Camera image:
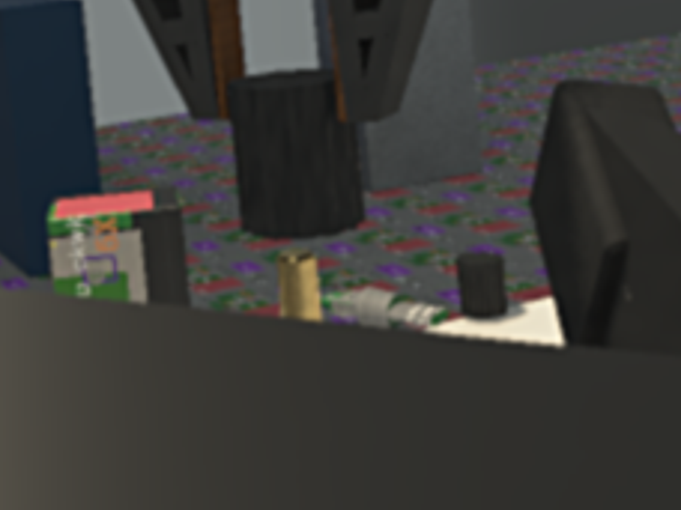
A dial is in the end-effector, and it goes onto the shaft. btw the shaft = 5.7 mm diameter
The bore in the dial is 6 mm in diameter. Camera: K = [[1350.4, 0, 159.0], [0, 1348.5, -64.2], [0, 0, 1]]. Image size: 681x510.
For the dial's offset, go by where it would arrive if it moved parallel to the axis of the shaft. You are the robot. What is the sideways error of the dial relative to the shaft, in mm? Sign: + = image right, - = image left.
+1.6 mm
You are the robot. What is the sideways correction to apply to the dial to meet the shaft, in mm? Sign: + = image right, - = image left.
-1.6 mm
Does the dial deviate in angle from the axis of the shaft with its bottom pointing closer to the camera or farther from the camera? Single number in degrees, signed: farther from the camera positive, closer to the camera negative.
0.3
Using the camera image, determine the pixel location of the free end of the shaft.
x=295, y=252
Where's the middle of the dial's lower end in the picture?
x=303, y=224
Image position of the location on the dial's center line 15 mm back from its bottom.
x=293, y=122
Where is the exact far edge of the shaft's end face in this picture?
x=294, y=248
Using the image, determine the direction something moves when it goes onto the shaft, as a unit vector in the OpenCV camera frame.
[0.10, 0.99, 0.02]
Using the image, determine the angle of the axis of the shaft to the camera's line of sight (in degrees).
75.1
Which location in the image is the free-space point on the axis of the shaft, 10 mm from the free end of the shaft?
x=288, y=184
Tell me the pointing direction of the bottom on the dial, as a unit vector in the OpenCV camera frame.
[0.10, 0.99, 0.03]
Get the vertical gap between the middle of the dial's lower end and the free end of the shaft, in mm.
3.7
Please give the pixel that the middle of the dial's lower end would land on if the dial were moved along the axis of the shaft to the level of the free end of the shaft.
x=305, y=249
